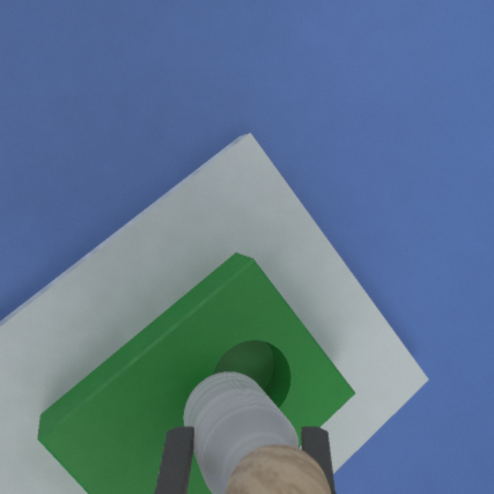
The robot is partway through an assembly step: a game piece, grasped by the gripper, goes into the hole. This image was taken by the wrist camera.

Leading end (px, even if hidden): [225, 413]
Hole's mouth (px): [252, 381]
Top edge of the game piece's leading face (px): [225, 373]
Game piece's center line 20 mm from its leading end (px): [243, 443]
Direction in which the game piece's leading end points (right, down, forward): [-0.27, -0.02, 0.96]
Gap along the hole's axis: 11.1 mm
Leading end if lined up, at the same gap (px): [264, 393]
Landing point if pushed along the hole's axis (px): [215, 399]
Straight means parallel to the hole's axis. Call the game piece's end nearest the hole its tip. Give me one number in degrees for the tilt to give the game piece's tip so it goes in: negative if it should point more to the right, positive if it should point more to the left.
+2.4°
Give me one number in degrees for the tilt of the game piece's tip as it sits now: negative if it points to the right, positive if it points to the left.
-2.4°
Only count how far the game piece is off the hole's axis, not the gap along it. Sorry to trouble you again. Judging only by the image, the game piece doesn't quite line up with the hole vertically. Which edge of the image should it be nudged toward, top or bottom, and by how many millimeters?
Top, 4.1 mm
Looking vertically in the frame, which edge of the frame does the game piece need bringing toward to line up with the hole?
The top edge
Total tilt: 2.4°
